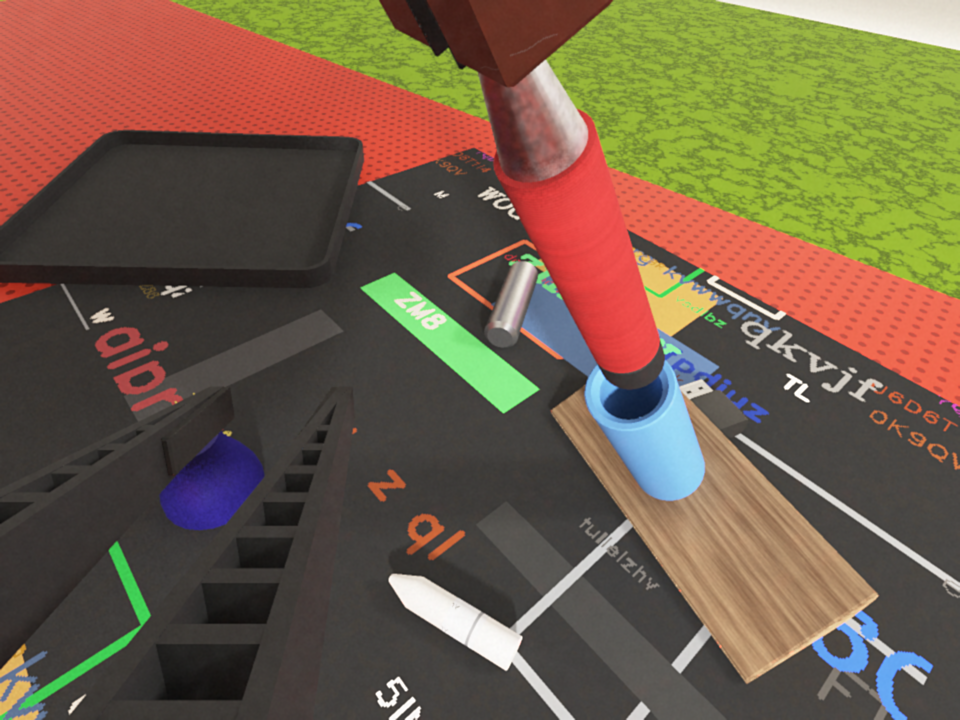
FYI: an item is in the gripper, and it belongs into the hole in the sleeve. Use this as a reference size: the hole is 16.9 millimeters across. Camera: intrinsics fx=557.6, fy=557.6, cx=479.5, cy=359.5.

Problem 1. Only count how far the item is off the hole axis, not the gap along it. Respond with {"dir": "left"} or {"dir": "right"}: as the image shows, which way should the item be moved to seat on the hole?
{"dir": "left"}

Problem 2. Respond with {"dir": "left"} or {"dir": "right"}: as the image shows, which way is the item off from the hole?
{"dir": "right"}

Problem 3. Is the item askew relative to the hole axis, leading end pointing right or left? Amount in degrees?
left, 0.7°

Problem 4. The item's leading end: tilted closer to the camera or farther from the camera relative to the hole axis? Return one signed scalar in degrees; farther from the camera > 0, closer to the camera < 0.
+2.3

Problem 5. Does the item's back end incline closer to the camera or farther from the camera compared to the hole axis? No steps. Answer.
closer

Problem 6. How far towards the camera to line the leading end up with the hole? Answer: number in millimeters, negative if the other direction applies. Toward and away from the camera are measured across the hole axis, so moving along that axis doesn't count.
+1.1

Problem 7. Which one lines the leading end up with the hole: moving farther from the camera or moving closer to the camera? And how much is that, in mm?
closer, 1.1 mm

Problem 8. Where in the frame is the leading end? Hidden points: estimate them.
[632, 362]

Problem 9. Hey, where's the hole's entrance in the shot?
[628, 387]

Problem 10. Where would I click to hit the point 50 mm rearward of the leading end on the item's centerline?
[581, 238]

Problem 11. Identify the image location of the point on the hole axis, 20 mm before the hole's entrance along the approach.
[610, 351]

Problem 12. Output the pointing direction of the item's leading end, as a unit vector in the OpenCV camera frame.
[0.40, 0.45, 0.80]

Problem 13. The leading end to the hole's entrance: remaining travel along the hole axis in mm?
9.5 mm

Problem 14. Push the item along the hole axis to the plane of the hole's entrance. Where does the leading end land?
[640, 378]

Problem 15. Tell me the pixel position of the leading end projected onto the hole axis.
[620, 371]

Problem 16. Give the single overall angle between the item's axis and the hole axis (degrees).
2.4°
